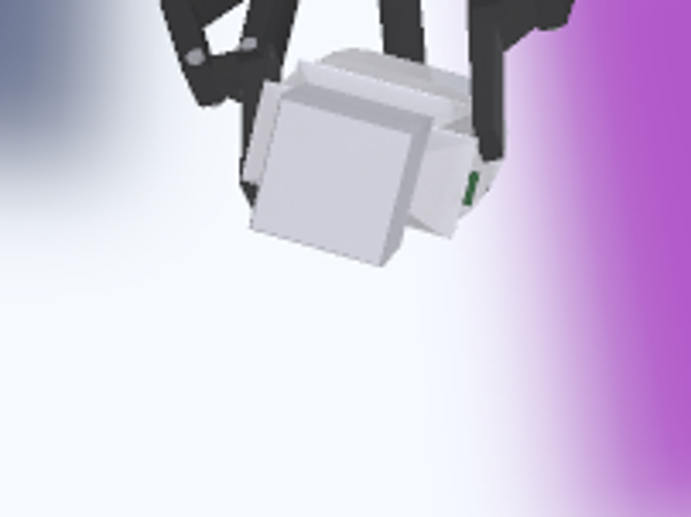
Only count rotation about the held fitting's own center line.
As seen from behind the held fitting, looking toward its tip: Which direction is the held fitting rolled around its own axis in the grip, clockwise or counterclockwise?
counterclockwise
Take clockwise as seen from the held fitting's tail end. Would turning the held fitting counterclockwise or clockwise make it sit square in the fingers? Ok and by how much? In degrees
clockwise, 28°
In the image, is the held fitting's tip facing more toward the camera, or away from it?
toward
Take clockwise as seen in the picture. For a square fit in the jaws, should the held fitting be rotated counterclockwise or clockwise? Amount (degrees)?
counterclockwise, 28°
